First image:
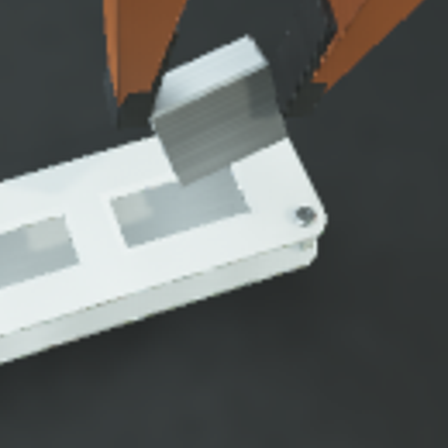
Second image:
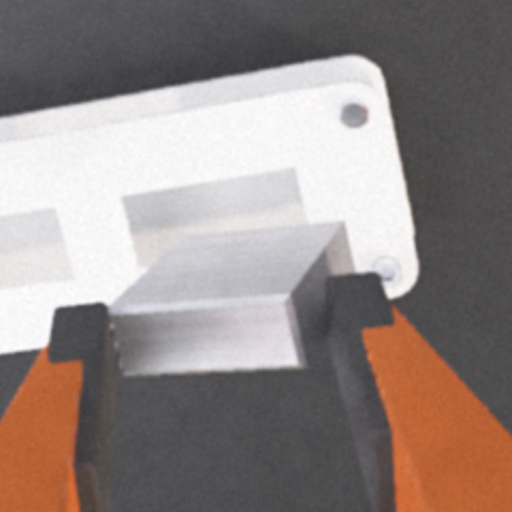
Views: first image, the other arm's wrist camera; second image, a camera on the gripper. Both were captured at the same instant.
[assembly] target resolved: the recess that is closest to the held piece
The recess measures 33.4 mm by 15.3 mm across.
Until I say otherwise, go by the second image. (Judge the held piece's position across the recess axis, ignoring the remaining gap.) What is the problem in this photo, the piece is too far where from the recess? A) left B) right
B
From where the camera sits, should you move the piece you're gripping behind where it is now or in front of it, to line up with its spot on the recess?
Behind
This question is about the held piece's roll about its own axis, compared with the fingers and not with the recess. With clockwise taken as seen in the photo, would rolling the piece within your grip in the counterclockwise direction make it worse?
Yes
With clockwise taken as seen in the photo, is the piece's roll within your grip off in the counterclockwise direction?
Yes
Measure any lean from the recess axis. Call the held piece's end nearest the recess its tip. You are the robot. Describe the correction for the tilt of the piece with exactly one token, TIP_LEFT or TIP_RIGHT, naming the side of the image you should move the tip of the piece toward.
TIP_LEFT
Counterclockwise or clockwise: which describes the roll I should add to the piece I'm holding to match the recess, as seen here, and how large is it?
Clockwise, 2°.
